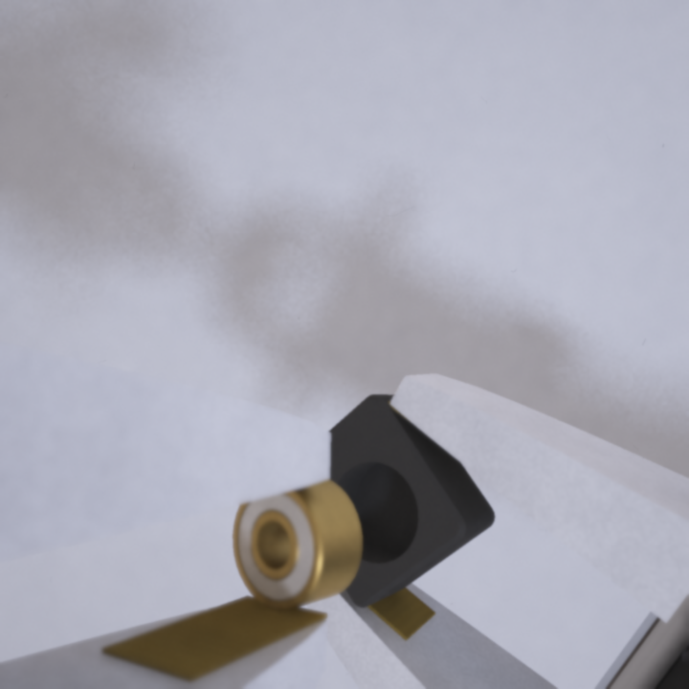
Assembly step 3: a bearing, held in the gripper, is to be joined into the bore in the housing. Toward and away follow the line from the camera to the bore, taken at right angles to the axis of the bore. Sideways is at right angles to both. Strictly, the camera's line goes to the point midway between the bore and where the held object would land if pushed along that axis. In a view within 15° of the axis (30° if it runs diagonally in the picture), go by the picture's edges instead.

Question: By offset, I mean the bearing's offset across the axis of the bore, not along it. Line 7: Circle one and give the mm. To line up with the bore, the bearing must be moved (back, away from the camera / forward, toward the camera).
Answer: Back, away from the camera, 4.8 mm
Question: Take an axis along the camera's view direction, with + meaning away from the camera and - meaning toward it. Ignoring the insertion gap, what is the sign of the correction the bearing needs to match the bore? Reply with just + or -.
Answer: +
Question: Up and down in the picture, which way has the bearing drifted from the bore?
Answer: Down
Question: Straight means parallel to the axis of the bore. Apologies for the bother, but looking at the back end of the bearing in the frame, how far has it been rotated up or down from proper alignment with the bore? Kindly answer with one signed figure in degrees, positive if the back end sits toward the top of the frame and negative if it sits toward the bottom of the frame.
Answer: +3°
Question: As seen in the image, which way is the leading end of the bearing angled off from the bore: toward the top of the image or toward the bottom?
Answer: bottom
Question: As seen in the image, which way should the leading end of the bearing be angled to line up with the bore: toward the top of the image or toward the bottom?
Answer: top
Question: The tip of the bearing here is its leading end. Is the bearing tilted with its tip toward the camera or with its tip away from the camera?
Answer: It's tilted 7° with its tip toward the camera.
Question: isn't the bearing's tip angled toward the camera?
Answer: yes
